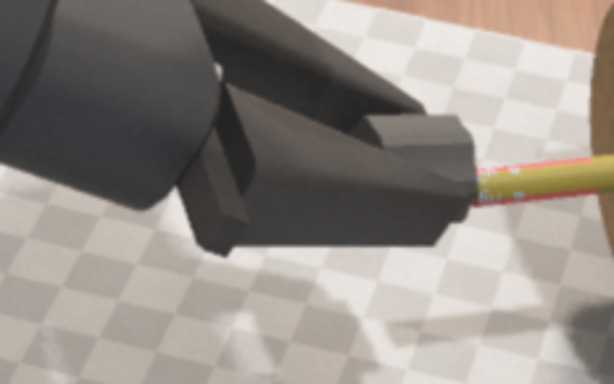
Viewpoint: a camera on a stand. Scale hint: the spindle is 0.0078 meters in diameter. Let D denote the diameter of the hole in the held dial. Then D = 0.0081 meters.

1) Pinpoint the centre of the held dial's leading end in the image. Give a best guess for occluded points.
(455, 169)
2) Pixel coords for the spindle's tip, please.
(473, 188)
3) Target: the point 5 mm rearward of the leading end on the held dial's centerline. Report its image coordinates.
(433, 170)
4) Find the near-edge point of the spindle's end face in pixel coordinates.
(478, 188)
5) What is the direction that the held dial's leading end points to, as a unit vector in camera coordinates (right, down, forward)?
[0.93, 0.03, 0.37]
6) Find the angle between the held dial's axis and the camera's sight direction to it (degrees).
65°
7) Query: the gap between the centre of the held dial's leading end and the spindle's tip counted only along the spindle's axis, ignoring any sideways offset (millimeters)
4.4 mm
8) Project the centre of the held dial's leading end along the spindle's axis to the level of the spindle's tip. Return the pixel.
(475, 167)
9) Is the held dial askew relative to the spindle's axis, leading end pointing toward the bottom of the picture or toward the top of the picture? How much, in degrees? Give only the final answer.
down, 4°
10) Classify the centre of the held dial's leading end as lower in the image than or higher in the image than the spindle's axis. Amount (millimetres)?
higher, 4.3 mm
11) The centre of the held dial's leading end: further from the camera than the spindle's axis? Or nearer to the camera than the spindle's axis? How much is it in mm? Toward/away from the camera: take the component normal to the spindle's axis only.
nearer, 3.6 mm
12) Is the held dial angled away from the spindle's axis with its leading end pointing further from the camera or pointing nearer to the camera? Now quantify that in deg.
further, 8°
